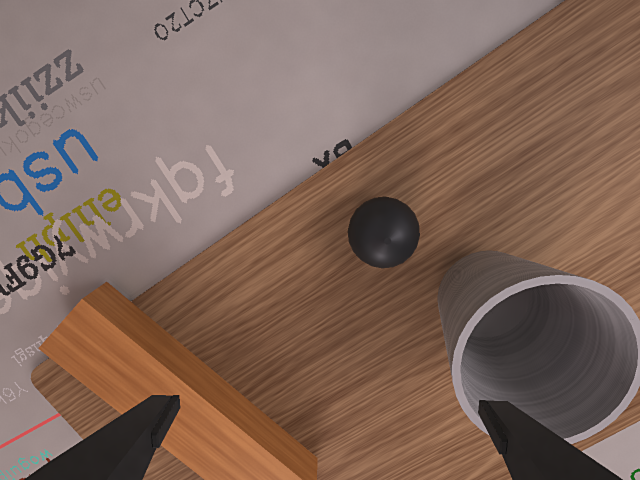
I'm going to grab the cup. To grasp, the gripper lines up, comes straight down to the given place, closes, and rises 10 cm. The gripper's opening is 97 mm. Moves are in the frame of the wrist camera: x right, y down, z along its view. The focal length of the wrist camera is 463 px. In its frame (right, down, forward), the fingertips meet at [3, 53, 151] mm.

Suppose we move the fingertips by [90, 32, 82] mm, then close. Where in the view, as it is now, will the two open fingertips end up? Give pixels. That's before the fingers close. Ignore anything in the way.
[408, 407] and [602, 410]

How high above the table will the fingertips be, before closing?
44 mm

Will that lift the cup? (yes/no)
no
